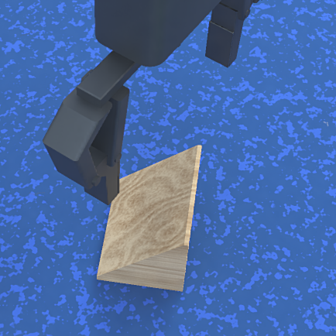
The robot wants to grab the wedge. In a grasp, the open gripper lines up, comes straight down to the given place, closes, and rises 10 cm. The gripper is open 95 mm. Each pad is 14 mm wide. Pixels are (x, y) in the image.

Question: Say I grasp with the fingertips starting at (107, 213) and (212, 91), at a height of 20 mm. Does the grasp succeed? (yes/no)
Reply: no
